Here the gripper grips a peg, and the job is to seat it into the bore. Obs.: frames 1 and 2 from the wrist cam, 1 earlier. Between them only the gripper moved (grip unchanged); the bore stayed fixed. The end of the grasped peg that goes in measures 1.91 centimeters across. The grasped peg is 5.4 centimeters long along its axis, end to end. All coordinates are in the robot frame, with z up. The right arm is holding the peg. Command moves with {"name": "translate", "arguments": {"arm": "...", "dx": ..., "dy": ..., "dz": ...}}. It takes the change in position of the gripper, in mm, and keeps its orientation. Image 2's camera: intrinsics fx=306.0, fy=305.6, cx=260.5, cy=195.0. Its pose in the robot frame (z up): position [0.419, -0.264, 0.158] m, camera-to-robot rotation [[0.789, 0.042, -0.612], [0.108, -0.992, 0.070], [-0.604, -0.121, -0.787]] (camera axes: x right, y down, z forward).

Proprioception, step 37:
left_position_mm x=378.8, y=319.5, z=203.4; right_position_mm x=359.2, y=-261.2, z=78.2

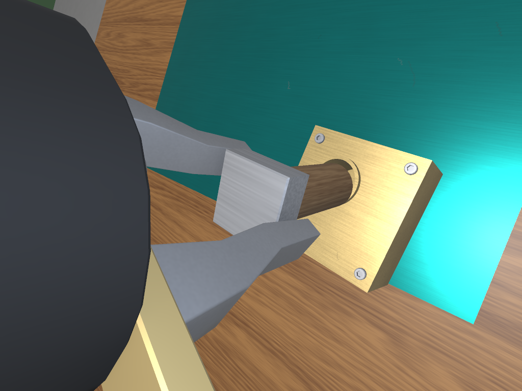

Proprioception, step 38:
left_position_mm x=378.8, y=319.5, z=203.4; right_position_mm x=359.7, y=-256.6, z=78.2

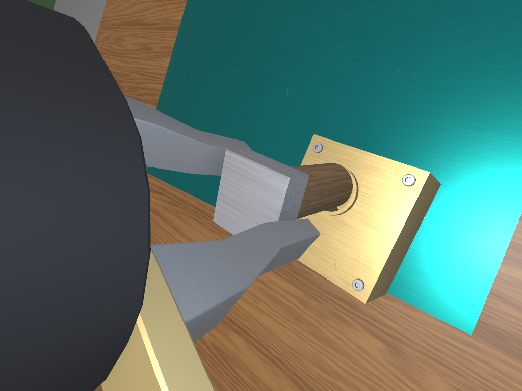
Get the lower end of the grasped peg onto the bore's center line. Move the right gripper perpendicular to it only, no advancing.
{"name": "translate", "arguments": {"arm": "right", "dx": -1.4, "dy": -1.8, "dz": 0.0}}
